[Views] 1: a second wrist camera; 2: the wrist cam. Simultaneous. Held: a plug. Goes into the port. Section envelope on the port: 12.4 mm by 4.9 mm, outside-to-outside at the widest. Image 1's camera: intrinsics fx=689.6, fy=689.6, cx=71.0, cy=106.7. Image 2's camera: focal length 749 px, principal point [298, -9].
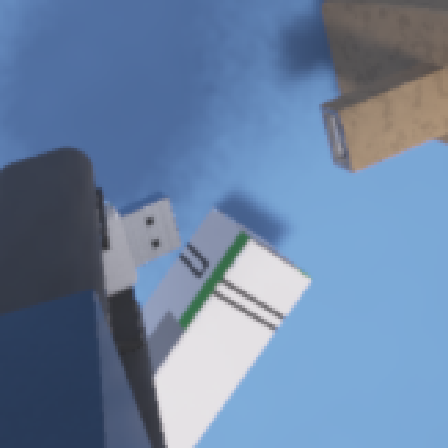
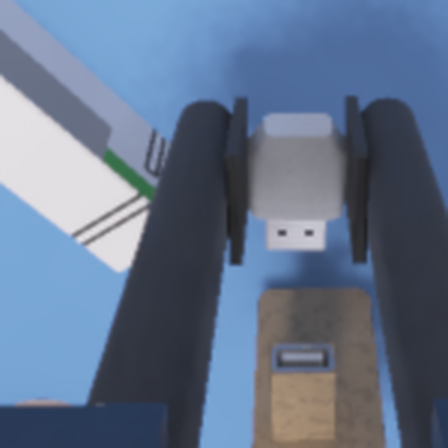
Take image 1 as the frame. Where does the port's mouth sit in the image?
[336, 138]
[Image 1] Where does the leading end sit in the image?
[171, 218]
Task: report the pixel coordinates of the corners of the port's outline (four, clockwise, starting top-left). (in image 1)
[324, 111], [337, 115], [348, 166], [335, 160]
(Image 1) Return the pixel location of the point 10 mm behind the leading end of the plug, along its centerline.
[130, 237]
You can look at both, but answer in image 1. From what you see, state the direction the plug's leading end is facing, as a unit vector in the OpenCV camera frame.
[0.90, -0.35, 0.25]
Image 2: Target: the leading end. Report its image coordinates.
[295, 240]
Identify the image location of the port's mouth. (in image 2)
[302, 358]
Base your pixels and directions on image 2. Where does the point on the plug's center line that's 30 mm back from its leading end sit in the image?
[297, 140]
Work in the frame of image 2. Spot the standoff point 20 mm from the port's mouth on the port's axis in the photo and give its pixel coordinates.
[302, 302]
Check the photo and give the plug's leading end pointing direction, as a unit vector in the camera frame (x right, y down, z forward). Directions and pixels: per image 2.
[-0.02, 0.81, 0.59]
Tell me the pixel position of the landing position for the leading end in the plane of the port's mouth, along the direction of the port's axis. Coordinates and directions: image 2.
[296, 365]
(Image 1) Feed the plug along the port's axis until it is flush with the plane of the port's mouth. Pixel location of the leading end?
[342, 146]
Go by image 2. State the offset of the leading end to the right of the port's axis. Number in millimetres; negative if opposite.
-1
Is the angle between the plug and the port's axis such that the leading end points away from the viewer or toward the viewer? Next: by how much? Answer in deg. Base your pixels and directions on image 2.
away, 6.2°
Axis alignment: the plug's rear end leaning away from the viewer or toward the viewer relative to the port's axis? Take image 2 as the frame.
toward
